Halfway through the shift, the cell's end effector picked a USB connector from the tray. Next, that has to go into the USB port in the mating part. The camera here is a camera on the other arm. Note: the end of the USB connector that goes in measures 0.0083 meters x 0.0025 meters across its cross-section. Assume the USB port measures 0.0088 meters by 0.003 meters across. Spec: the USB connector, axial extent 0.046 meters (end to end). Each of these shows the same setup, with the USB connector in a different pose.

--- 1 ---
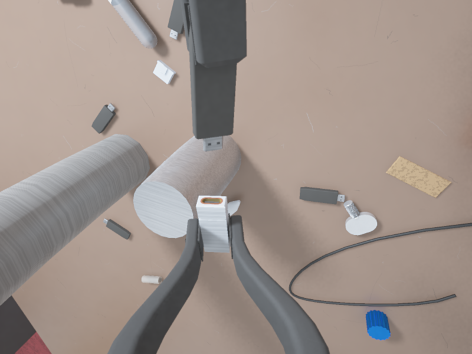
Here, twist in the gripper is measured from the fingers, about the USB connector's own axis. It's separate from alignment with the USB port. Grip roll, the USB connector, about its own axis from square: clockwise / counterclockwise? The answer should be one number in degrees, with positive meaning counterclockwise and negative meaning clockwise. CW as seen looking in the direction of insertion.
0.1
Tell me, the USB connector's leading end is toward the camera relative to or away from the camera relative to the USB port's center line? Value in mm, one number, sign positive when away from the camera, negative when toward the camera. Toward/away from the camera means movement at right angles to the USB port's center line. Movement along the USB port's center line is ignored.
2.9
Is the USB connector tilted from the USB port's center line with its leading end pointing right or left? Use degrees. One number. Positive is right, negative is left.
-5.8
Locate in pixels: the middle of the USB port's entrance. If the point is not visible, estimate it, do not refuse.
[211, 200]
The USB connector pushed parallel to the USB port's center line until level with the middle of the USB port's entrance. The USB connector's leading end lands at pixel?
[218, 195]

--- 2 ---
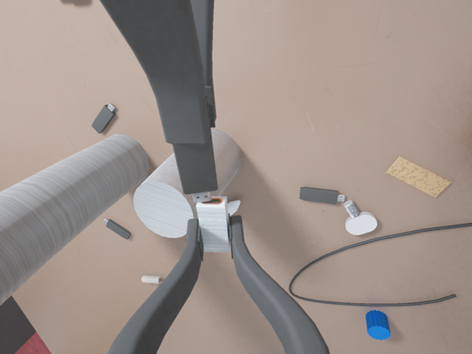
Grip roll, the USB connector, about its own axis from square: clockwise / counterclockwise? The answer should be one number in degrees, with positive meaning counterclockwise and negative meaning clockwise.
12.6
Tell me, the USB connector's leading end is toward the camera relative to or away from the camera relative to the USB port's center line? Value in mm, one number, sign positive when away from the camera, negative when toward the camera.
1.0
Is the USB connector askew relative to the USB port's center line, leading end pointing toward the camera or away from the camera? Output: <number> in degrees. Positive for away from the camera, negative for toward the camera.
0.1
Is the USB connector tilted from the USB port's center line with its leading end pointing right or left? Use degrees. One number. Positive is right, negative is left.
0.3
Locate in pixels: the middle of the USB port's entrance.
[211, 200]
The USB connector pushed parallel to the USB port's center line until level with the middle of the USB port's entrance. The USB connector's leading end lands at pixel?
[202, 200]

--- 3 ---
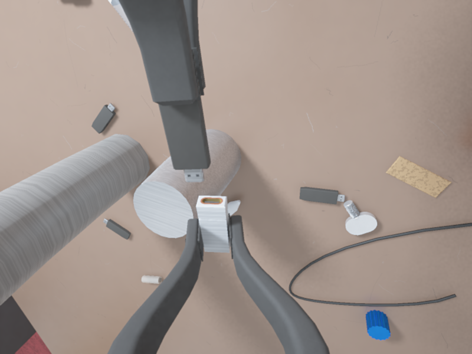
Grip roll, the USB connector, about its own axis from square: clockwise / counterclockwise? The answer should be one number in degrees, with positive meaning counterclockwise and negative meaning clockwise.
0.0
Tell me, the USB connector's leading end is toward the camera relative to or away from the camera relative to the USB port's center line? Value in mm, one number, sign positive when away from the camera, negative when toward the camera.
1.2
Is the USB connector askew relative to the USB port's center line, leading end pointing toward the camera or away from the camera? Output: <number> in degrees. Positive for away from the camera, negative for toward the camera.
-8.3
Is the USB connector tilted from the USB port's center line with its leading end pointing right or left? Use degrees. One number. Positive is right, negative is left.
1.1
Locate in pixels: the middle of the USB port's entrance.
[211, 200]
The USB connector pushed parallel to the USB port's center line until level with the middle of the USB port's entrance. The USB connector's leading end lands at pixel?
[198, 201]

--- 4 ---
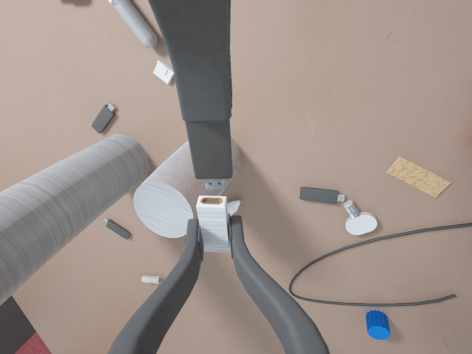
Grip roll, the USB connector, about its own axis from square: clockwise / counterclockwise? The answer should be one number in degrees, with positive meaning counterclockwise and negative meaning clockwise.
0.0
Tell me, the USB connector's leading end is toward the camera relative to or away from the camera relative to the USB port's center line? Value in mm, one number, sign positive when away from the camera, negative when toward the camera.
-3.3
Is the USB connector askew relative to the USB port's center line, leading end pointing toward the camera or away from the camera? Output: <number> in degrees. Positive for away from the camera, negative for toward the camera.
2.0
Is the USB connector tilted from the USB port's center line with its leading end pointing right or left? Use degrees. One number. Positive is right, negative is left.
-0.1
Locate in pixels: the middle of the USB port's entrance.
[211, 200]
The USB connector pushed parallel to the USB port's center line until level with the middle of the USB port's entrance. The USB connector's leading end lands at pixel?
[217, 205]

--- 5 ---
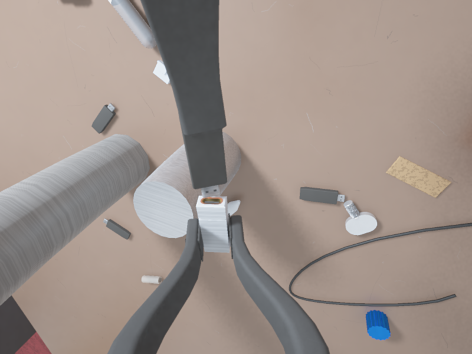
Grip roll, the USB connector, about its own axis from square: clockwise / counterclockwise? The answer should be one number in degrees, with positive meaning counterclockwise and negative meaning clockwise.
0.0
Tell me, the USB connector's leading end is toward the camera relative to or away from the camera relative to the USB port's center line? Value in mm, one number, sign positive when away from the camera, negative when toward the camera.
1.3
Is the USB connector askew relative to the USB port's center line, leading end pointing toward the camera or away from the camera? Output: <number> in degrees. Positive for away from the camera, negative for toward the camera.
-1.8
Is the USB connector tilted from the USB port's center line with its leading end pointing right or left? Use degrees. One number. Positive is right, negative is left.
0.4
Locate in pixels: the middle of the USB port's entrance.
[211, 200]
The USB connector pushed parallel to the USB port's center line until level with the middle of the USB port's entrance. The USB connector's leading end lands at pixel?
[212, 198]

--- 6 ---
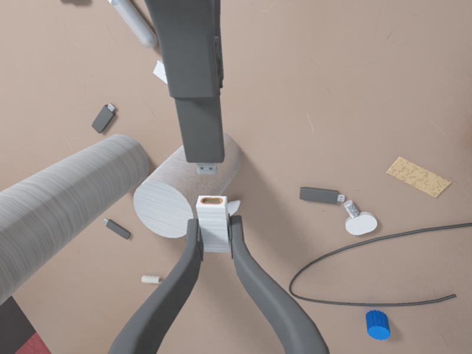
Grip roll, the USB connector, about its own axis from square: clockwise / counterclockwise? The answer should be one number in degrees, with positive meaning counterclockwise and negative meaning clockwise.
0.0
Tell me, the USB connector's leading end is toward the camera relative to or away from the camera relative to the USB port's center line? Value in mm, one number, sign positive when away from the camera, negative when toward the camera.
0.0
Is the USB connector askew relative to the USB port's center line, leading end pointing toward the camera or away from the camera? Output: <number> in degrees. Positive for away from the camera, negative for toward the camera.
0.0
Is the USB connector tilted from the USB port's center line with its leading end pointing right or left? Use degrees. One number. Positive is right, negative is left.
0.0
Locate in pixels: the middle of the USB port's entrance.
[211, 200]
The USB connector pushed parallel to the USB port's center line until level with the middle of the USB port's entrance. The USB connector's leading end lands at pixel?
[211, 200]

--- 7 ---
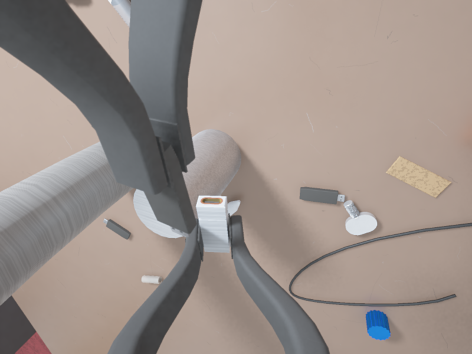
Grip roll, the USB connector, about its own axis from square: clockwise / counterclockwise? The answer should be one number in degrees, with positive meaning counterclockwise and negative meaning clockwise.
0.3
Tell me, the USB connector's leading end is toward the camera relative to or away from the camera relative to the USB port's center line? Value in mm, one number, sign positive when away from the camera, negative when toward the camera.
-16.7
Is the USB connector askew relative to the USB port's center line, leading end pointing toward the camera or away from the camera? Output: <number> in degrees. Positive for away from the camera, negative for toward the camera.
8.8
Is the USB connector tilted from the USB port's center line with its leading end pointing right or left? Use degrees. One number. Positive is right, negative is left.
2.6
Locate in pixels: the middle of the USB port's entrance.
[211, 200]
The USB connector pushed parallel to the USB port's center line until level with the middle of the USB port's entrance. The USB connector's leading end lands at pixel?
[181, 236]
